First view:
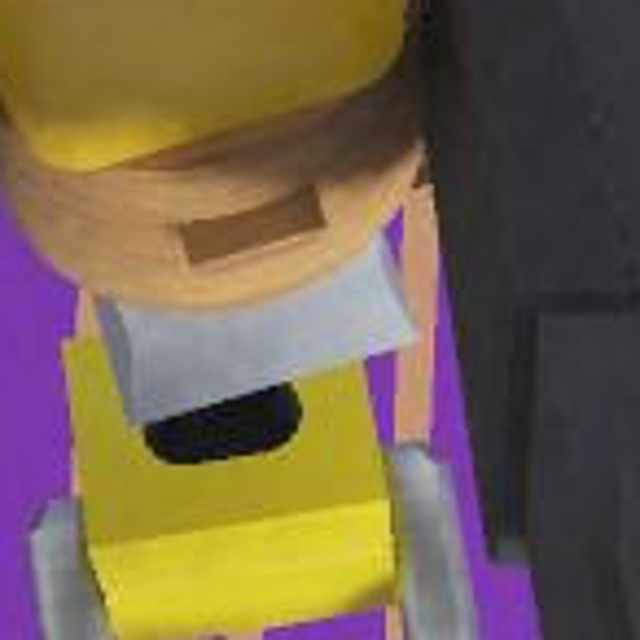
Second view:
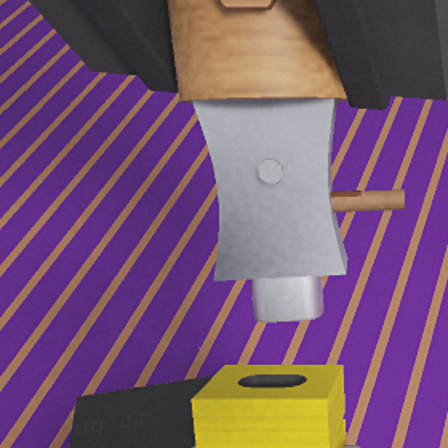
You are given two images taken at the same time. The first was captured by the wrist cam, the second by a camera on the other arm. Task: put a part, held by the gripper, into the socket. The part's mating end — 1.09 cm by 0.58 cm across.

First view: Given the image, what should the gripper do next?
Turn the part 7.4° clockwise, as seen from its rear end. Move the part 3.3 mm to the left. Then guide it straight in.
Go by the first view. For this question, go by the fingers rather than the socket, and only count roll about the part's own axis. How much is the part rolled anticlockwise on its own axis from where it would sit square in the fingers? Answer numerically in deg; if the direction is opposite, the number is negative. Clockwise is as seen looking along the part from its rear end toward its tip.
15.6
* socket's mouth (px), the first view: (221,418)
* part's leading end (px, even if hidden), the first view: (257,342)
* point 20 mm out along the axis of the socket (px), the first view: (197,297)
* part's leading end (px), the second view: (289,316)
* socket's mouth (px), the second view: (272,380)
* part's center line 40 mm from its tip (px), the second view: (265,48)
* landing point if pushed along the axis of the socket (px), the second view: (293,379)
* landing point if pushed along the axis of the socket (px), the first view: (268,404)
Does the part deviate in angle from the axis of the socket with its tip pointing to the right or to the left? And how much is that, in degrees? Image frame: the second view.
right, 1.5°
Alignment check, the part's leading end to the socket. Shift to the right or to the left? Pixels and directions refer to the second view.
left
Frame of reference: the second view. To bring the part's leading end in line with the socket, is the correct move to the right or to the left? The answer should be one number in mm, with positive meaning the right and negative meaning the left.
-3.3
